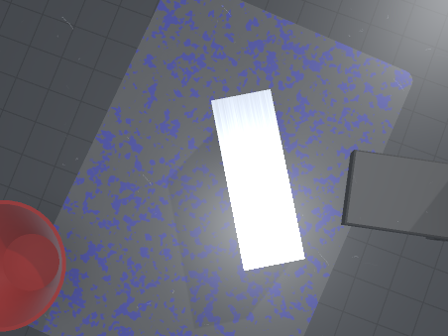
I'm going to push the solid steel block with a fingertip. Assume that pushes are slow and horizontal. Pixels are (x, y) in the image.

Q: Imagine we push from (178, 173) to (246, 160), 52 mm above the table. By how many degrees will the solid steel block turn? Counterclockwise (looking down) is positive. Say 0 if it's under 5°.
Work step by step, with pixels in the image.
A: In the image, it goes mostly right.
The center of mass is at (257, 184).
The push's line passes above the center of mass.
Pushing right, above the center of mass, turns it clockwise.
Answer: -20
